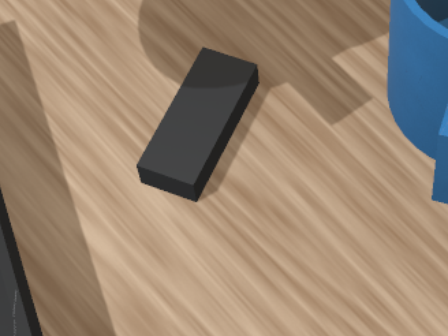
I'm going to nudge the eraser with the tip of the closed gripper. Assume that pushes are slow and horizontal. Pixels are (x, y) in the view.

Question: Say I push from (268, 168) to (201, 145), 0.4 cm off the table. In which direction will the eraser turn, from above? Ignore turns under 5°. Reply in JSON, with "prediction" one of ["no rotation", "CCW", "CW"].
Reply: {"prediction": "CW"}
